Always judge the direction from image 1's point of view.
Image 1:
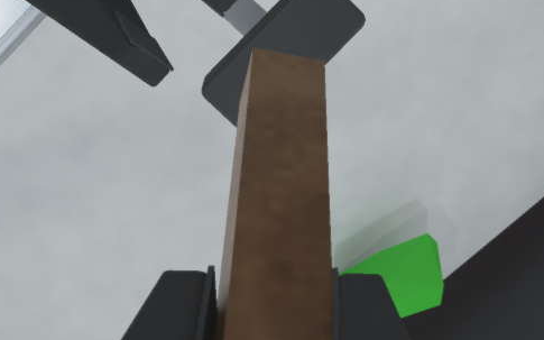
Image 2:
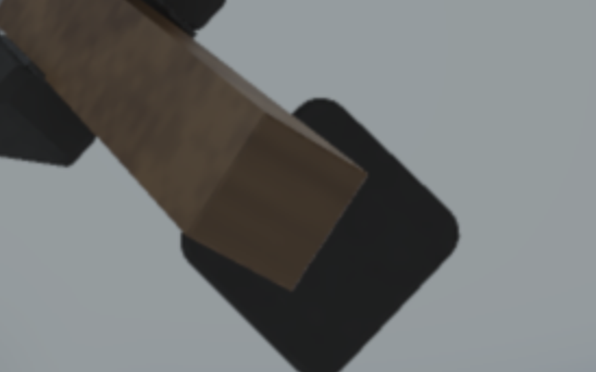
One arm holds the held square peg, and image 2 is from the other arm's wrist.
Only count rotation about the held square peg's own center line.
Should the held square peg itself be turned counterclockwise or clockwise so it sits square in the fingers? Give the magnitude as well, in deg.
13 deg counterclockwise

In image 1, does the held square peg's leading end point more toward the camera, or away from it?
Away
